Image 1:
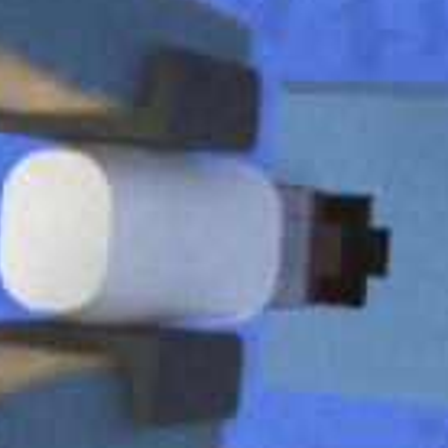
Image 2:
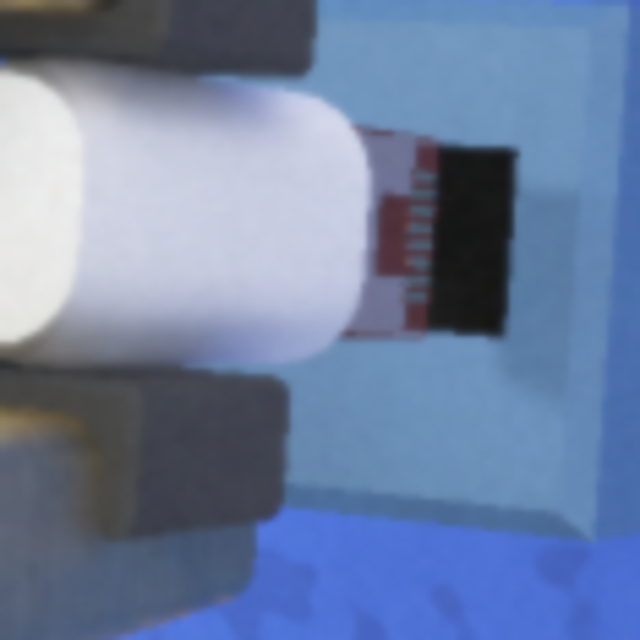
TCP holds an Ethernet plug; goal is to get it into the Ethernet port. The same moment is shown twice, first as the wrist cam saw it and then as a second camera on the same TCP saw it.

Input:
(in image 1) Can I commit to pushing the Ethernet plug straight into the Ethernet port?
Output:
Yes. It's lined up and straight, so guide it straight in.
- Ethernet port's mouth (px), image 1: (338, 250)
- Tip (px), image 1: (289, 246)
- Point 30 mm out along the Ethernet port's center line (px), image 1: (214, 241)
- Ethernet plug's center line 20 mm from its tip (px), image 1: (200, 240)
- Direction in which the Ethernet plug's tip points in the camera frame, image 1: [0.43, 0.04, 0.90]
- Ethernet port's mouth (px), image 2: (460, 240)
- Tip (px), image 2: (381, 234)
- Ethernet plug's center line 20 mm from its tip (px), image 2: (231, 224)
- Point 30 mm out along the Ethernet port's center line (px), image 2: (252, 226)
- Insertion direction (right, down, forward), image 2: [0.43, 0.04, 0.90]
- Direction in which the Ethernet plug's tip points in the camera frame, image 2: [0.43, 0.04, 0.90]
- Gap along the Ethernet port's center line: 12.7 mm
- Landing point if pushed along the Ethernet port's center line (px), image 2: (461, 239)
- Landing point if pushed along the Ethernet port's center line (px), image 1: (337, 250)
